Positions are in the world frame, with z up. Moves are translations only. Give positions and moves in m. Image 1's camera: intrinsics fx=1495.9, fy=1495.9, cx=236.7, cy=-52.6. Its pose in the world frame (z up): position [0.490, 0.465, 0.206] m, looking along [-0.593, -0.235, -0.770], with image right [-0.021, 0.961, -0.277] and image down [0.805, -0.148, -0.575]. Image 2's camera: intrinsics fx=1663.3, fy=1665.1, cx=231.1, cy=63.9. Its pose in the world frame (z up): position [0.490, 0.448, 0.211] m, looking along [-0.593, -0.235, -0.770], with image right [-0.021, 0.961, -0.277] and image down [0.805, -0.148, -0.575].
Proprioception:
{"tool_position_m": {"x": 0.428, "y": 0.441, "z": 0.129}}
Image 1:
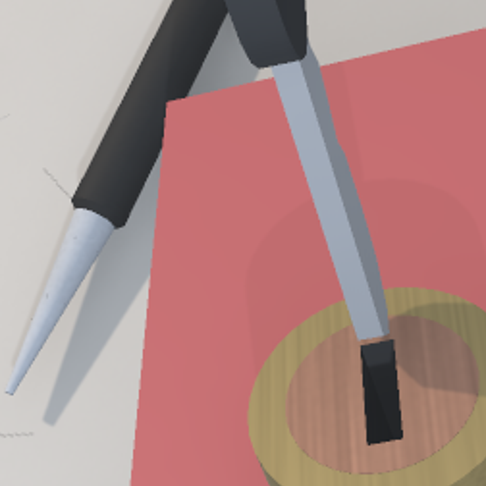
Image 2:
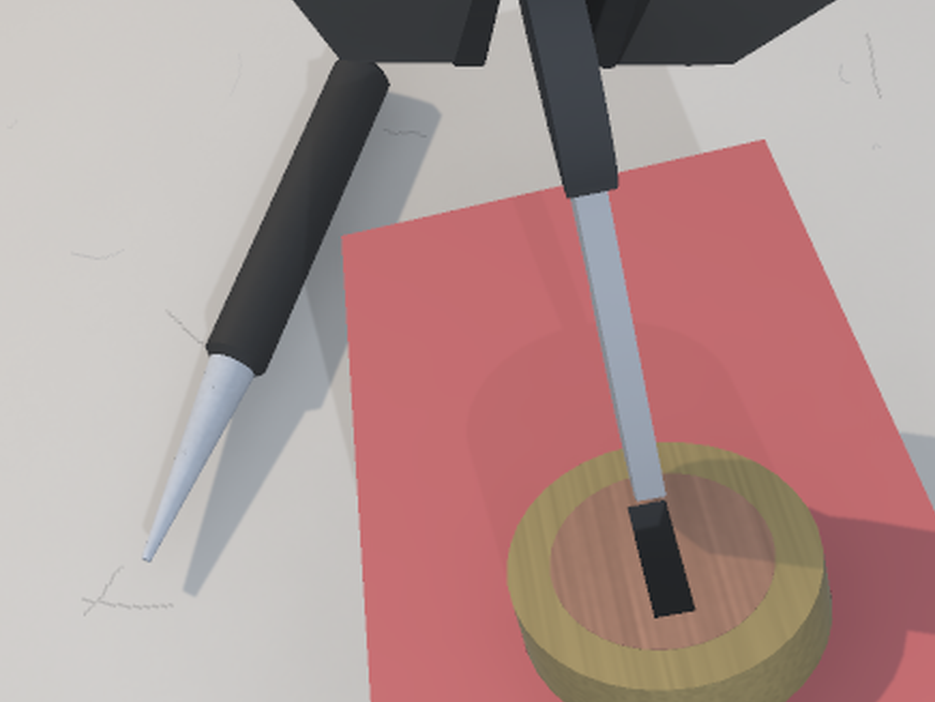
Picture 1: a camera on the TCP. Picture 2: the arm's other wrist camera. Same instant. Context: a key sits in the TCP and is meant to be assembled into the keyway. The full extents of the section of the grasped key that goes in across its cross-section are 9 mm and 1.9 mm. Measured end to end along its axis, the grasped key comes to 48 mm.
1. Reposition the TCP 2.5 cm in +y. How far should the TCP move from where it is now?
{"x": 0.000, "y": 0.025, "z": 0.000}
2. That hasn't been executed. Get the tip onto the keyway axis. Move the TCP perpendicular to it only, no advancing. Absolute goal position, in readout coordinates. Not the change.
{"x": 0.433, "y": 0.441, "z": 0.131}
